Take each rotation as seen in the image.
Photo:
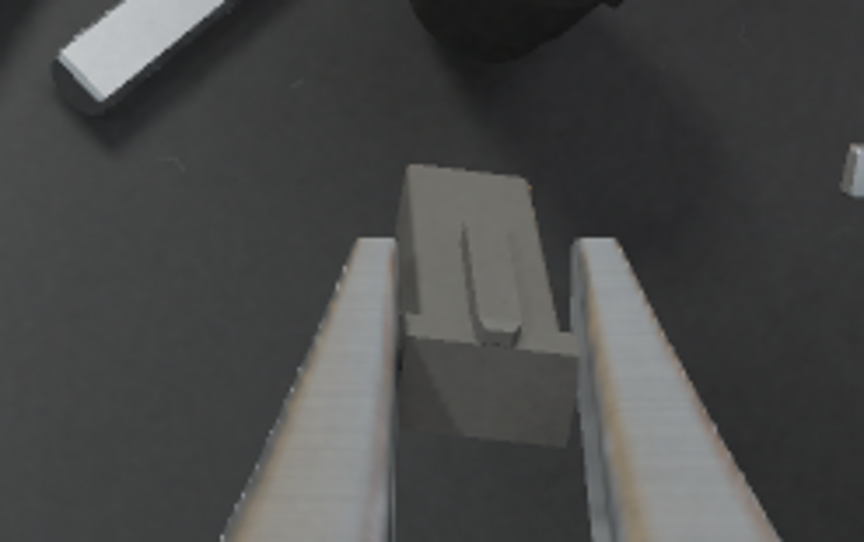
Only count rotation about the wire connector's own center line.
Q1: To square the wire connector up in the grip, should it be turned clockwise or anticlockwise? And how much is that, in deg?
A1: 9.5° anticlockwise
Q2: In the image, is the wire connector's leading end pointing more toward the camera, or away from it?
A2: Away
